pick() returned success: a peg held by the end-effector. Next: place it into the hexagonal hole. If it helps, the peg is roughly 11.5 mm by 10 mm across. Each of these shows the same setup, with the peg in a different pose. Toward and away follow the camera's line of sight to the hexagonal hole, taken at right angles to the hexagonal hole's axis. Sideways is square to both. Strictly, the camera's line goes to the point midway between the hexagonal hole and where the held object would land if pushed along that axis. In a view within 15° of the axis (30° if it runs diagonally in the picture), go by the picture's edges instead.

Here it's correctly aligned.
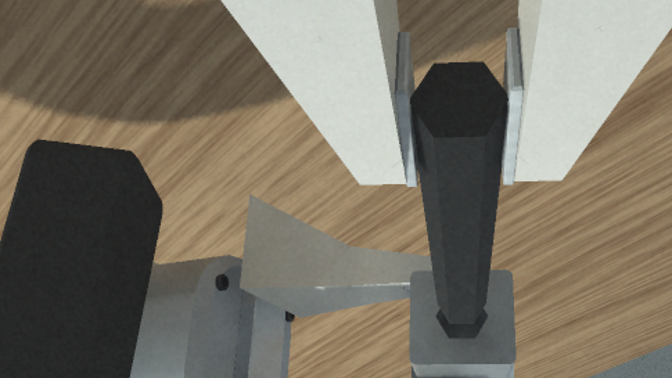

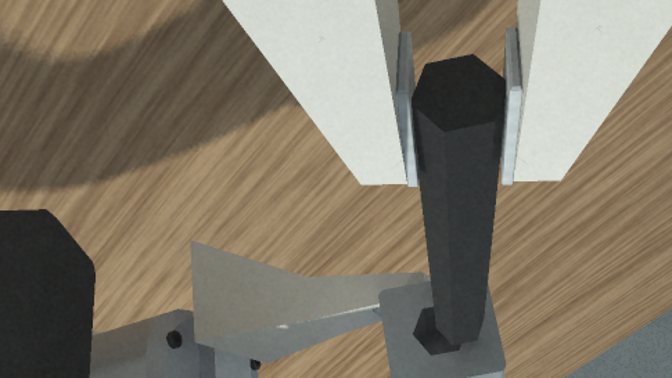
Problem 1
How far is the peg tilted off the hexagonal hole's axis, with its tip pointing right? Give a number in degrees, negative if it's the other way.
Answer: 0

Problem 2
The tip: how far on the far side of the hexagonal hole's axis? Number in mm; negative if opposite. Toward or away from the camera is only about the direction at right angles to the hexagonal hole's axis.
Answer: 1

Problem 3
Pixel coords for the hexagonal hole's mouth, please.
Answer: [440, 329]

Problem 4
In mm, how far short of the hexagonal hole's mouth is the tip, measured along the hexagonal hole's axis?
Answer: 0 mm

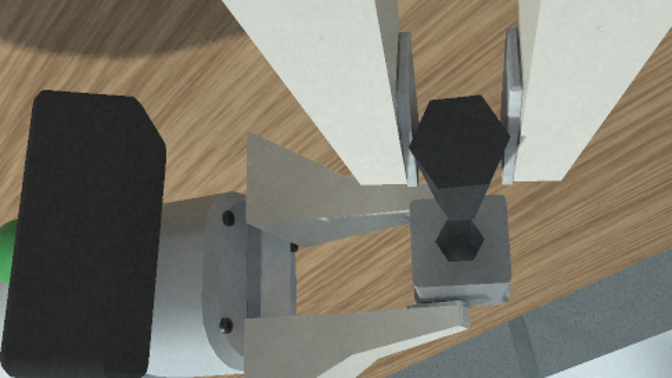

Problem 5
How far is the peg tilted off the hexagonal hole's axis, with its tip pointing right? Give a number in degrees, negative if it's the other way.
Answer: 0

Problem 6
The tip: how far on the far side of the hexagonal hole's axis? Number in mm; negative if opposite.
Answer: 5

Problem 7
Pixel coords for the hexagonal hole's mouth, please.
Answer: [459, 240]

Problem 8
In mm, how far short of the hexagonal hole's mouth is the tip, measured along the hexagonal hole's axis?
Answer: Hard to tell from nearly end-on: about 6 to 24 mm. A look from the side would settle it.

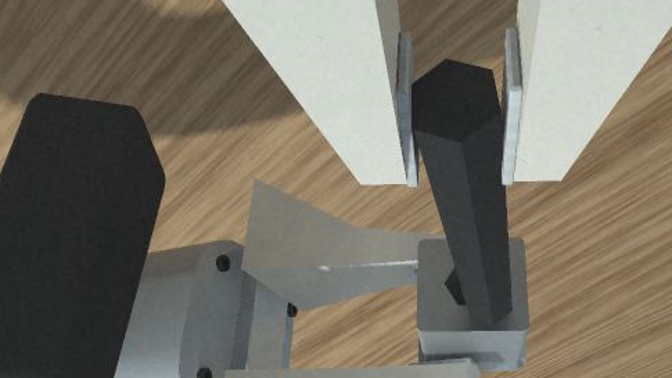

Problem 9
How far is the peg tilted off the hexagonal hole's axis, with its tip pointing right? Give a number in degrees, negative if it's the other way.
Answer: 4

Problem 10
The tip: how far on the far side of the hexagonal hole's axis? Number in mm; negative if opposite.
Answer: -6

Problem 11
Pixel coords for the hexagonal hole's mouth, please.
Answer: [471, 283]

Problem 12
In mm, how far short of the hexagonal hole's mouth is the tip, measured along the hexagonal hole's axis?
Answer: 1 mm

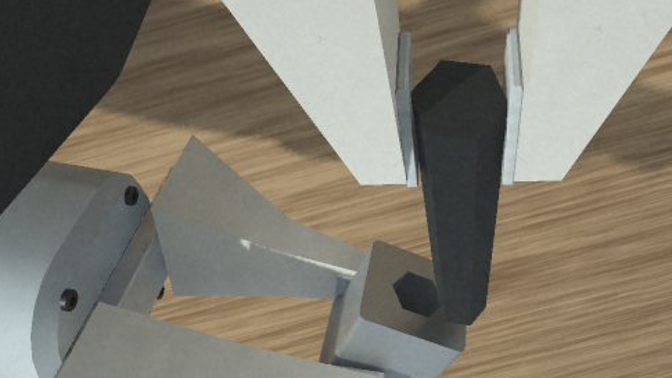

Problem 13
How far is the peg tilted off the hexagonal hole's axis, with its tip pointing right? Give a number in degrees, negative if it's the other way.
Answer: 12

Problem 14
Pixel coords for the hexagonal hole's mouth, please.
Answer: [418, 294]

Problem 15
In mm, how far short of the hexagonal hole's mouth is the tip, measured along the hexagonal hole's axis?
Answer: 4 mm

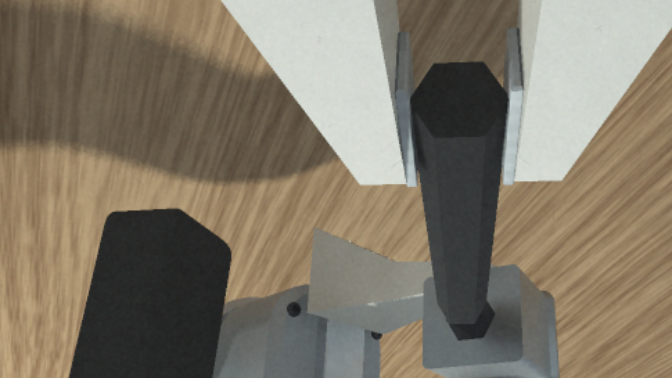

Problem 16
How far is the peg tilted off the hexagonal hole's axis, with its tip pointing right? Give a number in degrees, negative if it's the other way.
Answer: -22

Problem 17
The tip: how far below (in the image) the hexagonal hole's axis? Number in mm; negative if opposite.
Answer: 0

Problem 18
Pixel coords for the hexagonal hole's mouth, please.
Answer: [470, 316]

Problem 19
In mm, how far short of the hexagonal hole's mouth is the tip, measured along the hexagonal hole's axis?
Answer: 10 mm

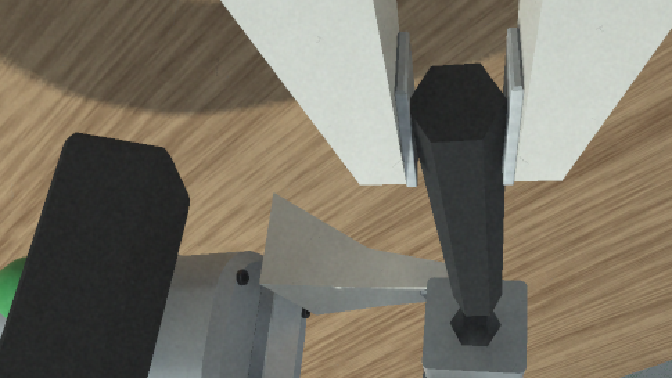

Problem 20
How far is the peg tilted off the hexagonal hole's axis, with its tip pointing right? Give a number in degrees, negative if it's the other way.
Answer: 3

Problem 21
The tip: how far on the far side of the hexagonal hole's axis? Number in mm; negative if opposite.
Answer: 3

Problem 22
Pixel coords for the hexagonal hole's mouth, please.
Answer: [475, 323]

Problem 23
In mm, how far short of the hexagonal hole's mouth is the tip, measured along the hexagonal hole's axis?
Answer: Hard to tell from nearly end-on: about 3 to 21 mm. A look from the side would settle it.

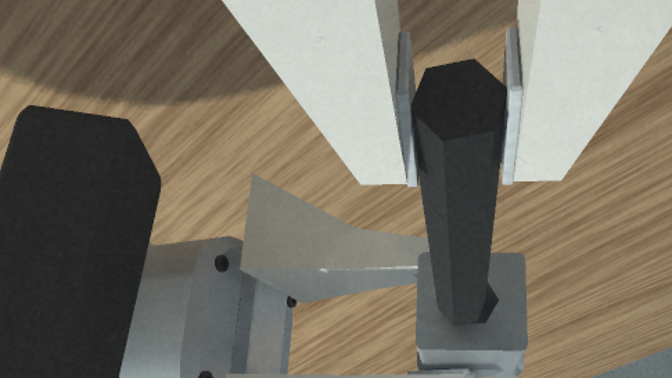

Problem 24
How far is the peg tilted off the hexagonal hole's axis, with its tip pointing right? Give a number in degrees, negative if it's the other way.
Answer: 0

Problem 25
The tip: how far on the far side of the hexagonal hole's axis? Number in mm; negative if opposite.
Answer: -2

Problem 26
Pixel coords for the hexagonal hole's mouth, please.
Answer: [471, 300]

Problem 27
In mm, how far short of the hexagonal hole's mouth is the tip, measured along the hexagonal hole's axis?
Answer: 3 mm
